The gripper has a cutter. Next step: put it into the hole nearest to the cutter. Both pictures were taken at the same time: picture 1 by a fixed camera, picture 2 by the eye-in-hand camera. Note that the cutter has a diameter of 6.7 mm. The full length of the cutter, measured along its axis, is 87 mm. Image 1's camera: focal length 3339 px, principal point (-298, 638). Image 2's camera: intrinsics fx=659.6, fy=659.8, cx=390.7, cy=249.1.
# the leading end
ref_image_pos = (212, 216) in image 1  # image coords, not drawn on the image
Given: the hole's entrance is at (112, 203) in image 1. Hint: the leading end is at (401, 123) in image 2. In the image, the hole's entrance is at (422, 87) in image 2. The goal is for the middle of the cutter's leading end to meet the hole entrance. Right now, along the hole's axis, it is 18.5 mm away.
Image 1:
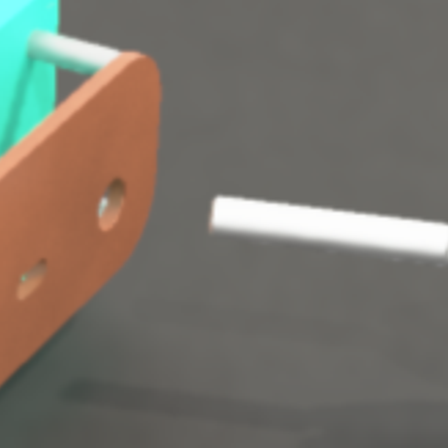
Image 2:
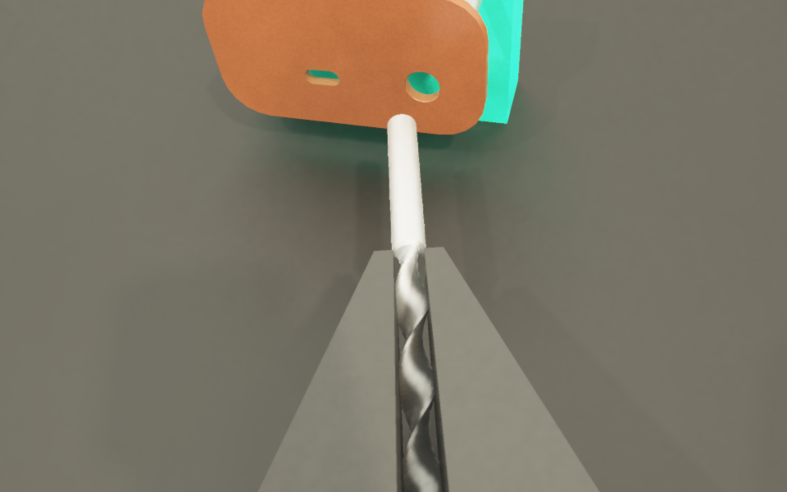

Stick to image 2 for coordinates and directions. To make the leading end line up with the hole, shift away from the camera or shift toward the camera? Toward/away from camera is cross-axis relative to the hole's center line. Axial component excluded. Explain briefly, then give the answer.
Image 2: leading end at (401, 123), hole at (422, 87)
Image 1: leading end at (212, 216), hole at (112, 203)
Let g be the gap along the axis, d the offset away from image 2's camera, and s the offset to the right in image 2
s ≈ -1.4 mm
In image 2 it looks 9.5 mm out along the axis: 0.64 g + 0.77 d = 9.5
In image 1 it looks 16.3 mm out along the axis: 0.92 g + 0.09 d + 0.37 s = 16.3
Solving: g = 18.6 mm, d = -3.1 mm
=> away
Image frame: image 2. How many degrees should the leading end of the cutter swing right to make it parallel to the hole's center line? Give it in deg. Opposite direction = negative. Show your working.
Leading end at (401, 123)
50 mm back along its center line: (411, 299)
If it were straight, that would be at (332, 294)
The difference has a component of 74.4 px right
At about 5.35 px/mm, that's 74.4 / 5.35 = 13.9 mm
Its tail end leans asin(13.9 / 50) = 16° that way, so its leading end points left
=> 16
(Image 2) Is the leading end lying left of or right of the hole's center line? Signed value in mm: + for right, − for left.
-1.4
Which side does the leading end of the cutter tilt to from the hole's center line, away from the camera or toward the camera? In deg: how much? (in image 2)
away, 6°
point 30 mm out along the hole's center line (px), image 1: (274, 251)
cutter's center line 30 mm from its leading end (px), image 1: (395, 239)
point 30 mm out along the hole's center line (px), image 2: (390, 167)
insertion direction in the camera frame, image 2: [0.27, -0.76, 0.60]
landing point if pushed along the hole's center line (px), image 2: (420, 76)
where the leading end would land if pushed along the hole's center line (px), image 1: (112, 187)
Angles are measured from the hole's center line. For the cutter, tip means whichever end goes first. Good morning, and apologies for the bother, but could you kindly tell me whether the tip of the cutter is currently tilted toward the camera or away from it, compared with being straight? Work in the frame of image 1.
Toward
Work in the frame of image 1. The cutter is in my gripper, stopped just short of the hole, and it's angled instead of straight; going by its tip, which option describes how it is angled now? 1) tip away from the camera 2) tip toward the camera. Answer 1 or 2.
2
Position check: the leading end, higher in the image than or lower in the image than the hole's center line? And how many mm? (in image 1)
higher, 2.6 mm
